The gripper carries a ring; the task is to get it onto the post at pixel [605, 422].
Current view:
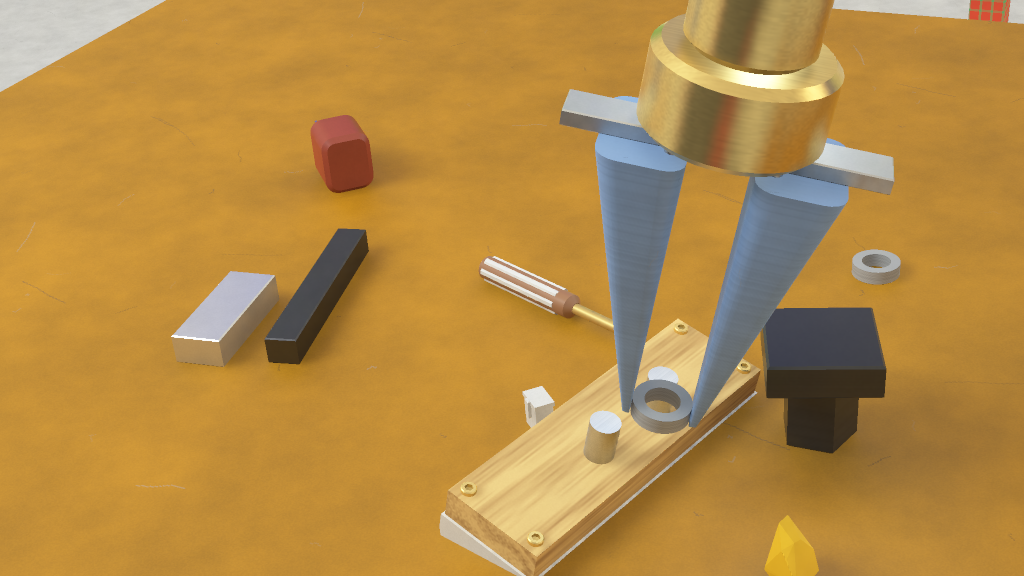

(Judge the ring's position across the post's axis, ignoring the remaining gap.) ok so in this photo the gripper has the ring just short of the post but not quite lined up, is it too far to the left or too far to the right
too far to the right
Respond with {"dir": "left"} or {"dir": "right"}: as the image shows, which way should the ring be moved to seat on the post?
{"dir": "left"}
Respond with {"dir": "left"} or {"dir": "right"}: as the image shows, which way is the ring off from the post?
{"dir": "right"}
